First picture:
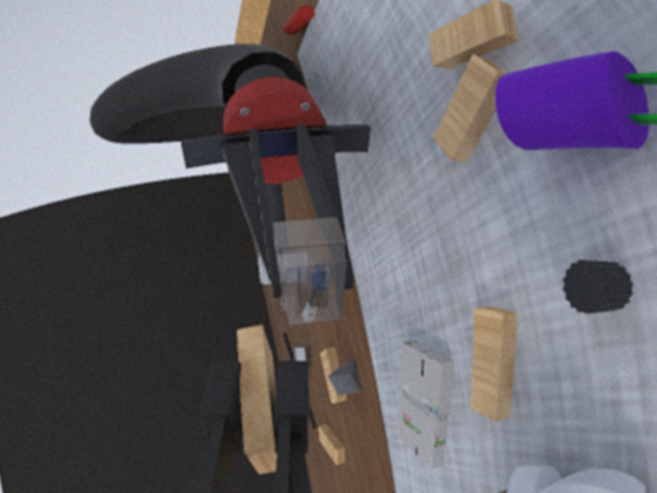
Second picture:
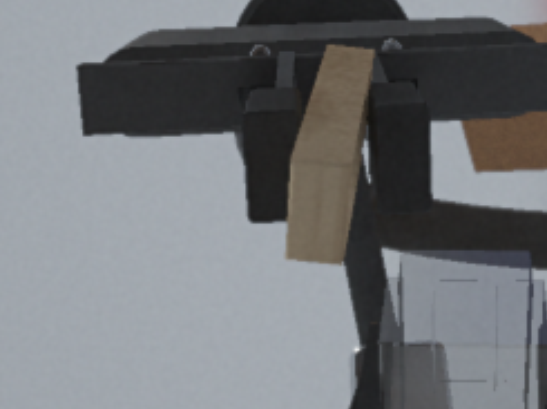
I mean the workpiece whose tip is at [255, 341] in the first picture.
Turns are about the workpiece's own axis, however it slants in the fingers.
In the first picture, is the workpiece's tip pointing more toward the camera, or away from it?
away
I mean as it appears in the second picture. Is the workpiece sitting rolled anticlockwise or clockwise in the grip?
clockwise
